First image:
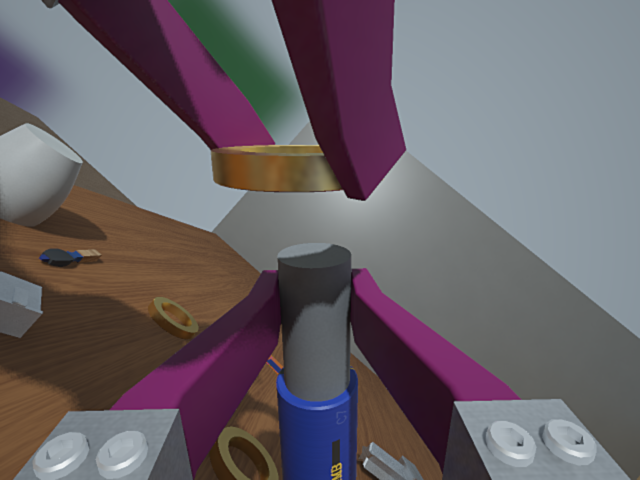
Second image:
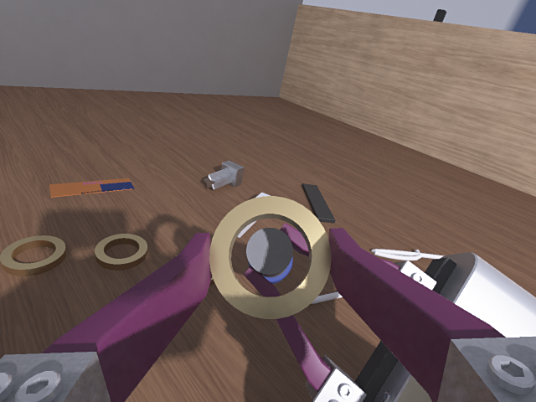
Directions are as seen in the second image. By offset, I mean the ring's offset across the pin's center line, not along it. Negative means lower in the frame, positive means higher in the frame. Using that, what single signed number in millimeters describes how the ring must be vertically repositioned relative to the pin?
+5 mm
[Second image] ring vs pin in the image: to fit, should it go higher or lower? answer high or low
high
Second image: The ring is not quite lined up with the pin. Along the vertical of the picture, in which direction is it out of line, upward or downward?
Downward
